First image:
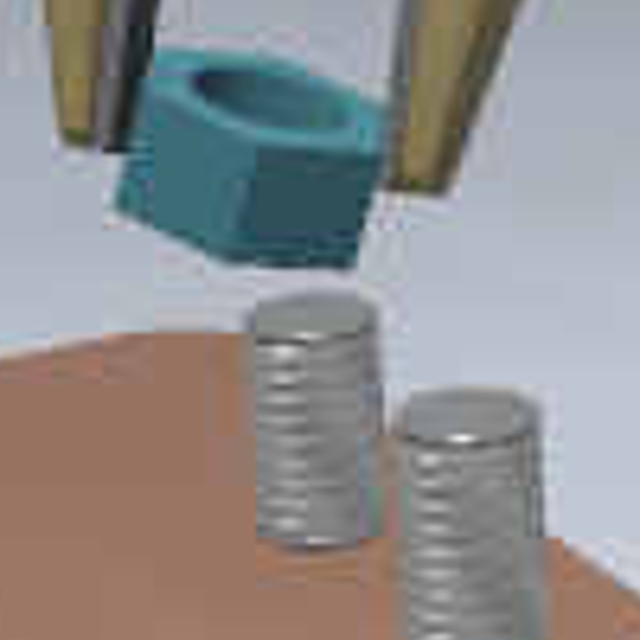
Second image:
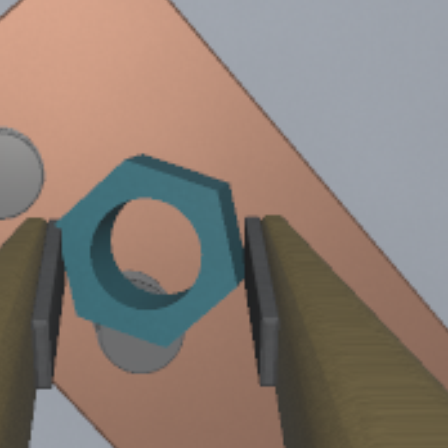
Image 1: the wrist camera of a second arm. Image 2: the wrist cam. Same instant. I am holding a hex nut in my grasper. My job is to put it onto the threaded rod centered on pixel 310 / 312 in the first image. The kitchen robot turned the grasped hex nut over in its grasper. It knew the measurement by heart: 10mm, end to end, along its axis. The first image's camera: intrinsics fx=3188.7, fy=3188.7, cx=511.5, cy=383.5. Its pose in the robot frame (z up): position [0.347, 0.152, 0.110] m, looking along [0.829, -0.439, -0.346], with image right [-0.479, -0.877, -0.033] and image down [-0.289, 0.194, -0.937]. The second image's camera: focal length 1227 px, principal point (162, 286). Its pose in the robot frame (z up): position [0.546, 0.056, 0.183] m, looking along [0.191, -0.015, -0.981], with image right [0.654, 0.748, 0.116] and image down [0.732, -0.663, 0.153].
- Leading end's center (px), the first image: (239, 217)
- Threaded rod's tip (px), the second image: (142, 332)
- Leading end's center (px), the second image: (162, 242)
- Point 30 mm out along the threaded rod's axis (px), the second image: (169, 384)
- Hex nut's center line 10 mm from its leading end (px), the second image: (145, 254)
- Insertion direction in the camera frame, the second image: [-0.12, -0.15, 0.98]
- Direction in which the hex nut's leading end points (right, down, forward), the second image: [0.19, -0.17, 0.97]
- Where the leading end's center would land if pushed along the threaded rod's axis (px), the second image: (151, 231)
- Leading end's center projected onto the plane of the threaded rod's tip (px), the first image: (248, 366)
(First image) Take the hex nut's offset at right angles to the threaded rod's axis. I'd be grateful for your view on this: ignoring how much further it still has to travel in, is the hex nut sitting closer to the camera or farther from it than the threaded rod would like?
closer
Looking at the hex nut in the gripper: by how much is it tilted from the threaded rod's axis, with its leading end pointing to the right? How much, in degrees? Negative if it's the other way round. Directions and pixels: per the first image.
-17
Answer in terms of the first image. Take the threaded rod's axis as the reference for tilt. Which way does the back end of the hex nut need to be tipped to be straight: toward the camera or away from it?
The back end needs to be tipped away from the camera.
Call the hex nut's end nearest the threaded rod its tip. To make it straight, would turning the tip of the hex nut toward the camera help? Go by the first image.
Yes
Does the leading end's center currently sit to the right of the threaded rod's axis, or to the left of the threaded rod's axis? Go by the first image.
Left
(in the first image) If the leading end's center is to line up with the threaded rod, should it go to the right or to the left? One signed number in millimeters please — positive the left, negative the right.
-5.4
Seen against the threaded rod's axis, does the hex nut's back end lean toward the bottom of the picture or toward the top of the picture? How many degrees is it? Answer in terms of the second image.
1° down
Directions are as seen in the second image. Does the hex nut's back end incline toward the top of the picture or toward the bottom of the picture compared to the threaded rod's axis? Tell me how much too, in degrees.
1° down
